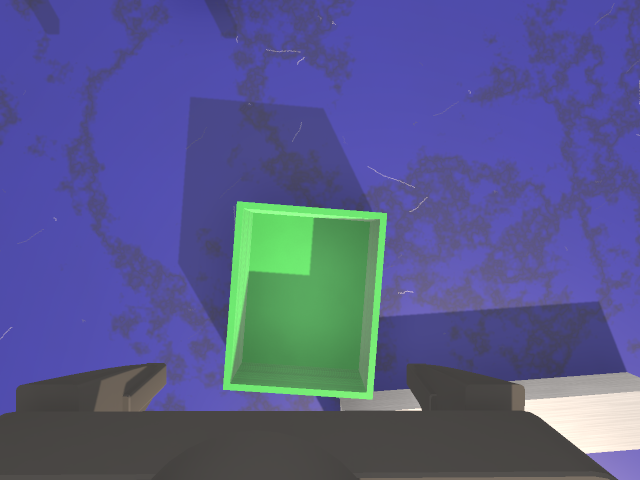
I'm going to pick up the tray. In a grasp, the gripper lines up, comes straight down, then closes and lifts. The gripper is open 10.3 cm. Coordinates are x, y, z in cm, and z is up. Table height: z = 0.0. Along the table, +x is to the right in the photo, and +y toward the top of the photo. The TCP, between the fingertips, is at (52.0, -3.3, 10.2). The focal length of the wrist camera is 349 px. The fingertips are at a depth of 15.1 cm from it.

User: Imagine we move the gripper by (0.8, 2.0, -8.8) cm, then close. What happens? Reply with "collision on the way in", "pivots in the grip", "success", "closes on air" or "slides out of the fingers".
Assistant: success

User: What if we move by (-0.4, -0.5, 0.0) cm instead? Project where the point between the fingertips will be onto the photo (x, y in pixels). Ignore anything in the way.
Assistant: (278, 385)

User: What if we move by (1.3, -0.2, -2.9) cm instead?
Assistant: (316, 356)

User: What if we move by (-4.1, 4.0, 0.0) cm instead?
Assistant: (191, 281)

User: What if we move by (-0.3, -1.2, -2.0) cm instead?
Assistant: (284, 382)

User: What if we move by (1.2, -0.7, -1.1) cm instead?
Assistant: (314, 379)

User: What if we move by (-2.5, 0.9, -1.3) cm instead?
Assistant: (235, 344)
